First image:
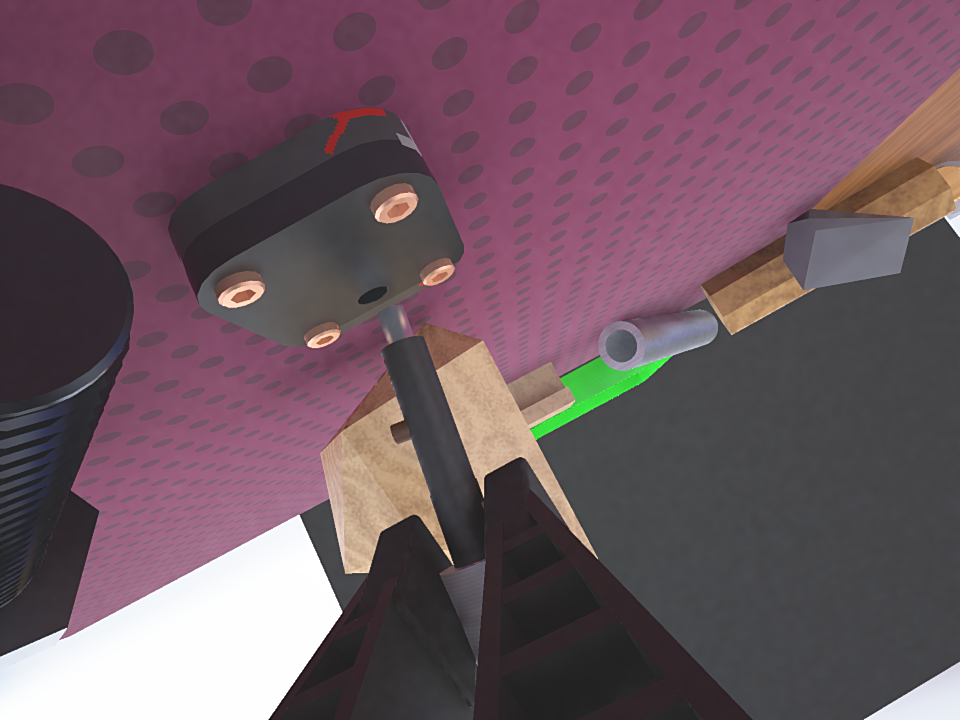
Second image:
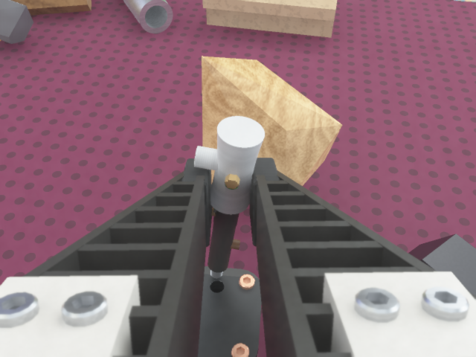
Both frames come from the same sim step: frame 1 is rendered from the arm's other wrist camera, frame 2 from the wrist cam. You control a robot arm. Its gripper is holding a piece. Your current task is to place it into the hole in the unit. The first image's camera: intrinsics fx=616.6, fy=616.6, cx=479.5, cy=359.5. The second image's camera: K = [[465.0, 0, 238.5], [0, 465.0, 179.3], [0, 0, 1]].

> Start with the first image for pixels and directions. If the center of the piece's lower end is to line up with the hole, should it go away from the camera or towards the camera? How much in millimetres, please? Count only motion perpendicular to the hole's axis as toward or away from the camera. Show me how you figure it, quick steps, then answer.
The first image: tip at (390, 310), hole at (373, 295)
The second image: tip at (216, 273), hole at (217, 286)
Let g be the gap along the axis, d the offset away from the first image's camera, and s the offset to the right in the first image
s ≈ 1.3 mm
In the first image it looks 3.2 mm out along the axis: 0.93 g + 0.37 d = 3.2
In the second image it looks 4.5 mm out along the axis: 0.52 g + 0.81 d + 0.25 s = 4.5
Solving: g = 1.9 mm, d = 4.0 mm
Answer: towards, 4.0 mm
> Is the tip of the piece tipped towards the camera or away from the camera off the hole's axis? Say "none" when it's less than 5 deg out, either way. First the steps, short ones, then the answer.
If it were straight, the piece would be seen about 70° from end-on
It's seen about 72° from end-on
Its back end leans 72 - 70 = 2° away from the camera, so its tip points towards the camera
Answer: none
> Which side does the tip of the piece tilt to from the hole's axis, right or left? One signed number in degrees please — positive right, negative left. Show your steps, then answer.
Tip at (390, 310)
30 mm back along its center line: (455, 494)
If it were straight, that would be at (478, 483)
The difference has a component of 25.3 px left
At about 6.85 px/mm, that's 25.3 / 6.85 = 3.7 mm
Its back end leans asin(3.7 / 30) = 7° that way, so its tip points right
Answer: 7
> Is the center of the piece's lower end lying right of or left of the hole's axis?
right
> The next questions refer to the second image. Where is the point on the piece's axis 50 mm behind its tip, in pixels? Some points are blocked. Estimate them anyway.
(233, 173)
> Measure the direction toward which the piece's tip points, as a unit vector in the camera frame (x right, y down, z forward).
[-0.13, 0.69, 0.71]
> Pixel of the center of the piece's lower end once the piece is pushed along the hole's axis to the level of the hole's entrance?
(216, 276)
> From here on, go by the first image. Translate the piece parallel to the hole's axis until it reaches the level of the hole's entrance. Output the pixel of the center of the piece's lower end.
(384, 300)
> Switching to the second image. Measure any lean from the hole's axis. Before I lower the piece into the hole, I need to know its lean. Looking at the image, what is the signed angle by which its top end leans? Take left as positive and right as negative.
-7°
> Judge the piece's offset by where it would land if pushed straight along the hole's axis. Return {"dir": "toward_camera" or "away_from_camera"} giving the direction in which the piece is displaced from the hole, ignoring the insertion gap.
{"dir": "away_from_camera"}
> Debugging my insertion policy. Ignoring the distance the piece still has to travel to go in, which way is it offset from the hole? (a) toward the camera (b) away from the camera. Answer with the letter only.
b
